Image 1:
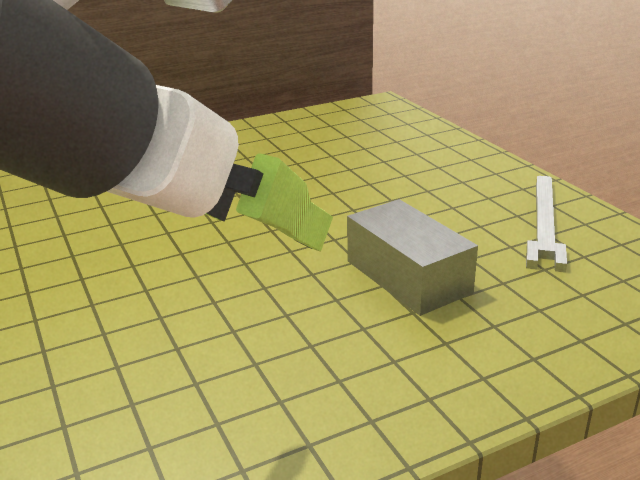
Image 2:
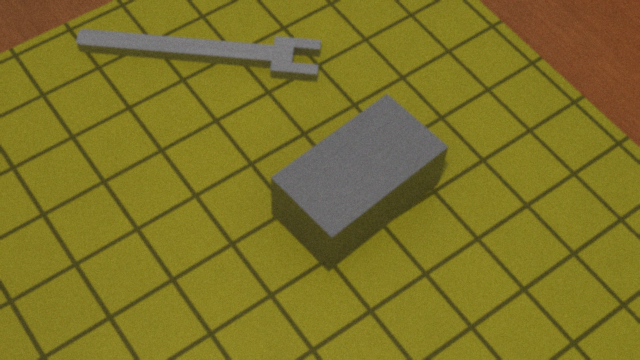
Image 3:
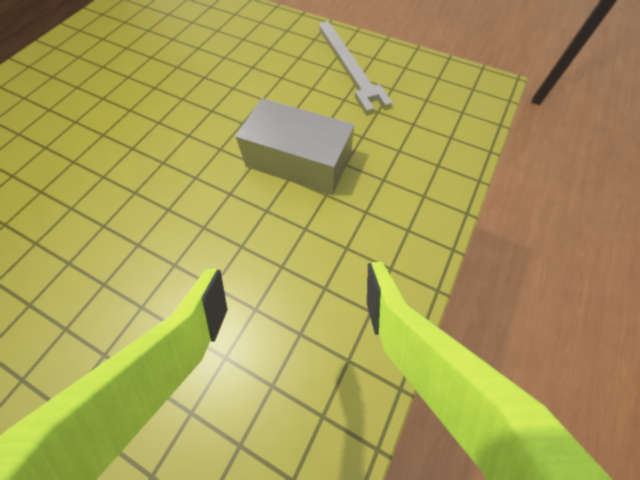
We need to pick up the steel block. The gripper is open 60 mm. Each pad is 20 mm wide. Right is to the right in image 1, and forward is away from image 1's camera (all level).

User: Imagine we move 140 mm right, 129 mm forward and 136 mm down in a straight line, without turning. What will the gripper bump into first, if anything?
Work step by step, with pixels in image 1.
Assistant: Path of the gripper's tip: [272, 217] to [464, 288]
Height above the table: 144 mm to 8 mm
After 186 mm, a finger hits the steel block at [403, 255].
Answer: The steel block
